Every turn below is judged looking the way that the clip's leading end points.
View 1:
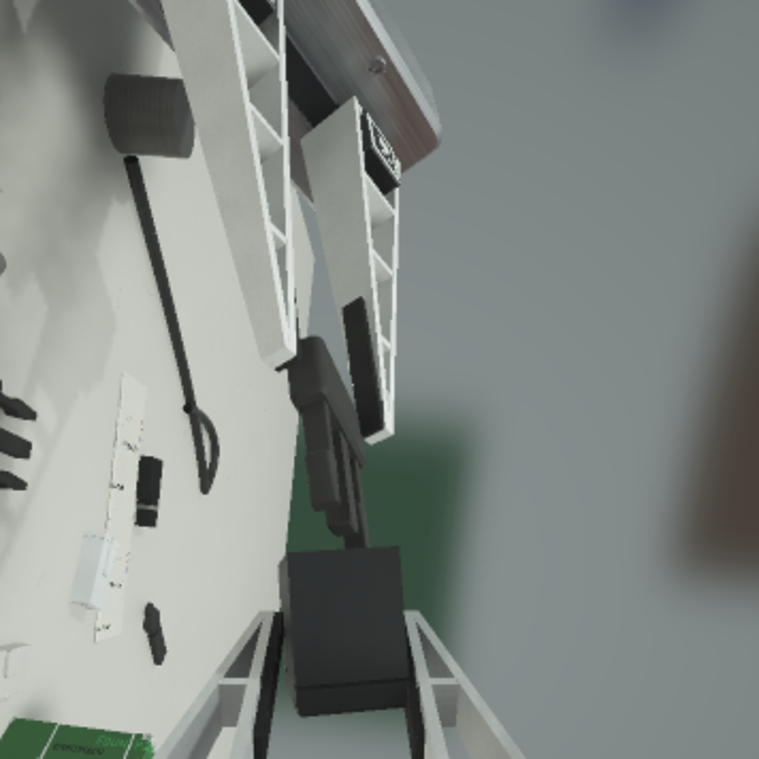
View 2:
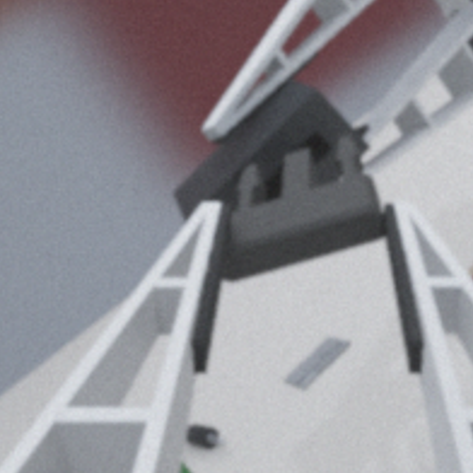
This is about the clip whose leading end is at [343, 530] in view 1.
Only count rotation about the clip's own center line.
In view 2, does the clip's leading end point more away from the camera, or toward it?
away
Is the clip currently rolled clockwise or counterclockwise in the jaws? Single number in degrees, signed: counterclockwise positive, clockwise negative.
19
